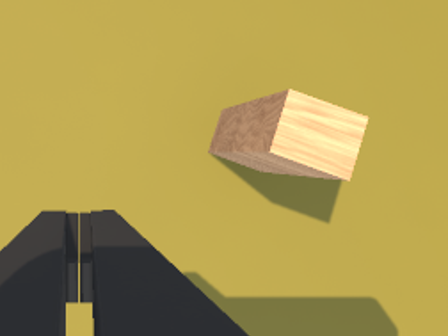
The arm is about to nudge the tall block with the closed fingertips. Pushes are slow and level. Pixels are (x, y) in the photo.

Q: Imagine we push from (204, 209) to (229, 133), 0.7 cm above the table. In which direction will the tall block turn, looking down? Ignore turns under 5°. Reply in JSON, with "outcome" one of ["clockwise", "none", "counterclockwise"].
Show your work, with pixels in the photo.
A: In the photo, it goes mostly up.
The center of mass is at (273, 138). Projected to the push's height, it's at (245, 140).
The push's line passes left of the center of mass.
Pushing up, left of the center of mass, turns it clockwise.
Answer: {"outcome": "clockwise"}
